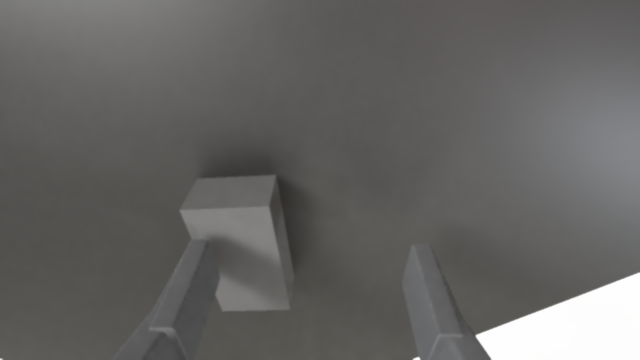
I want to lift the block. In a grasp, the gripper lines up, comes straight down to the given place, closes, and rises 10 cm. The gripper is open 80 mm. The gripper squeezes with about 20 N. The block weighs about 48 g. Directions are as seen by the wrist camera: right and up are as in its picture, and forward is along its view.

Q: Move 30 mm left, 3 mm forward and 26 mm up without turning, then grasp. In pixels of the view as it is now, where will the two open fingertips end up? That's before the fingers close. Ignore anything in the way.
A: [148, 197] and [334, 201]

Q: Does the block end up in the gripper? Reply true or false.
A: true
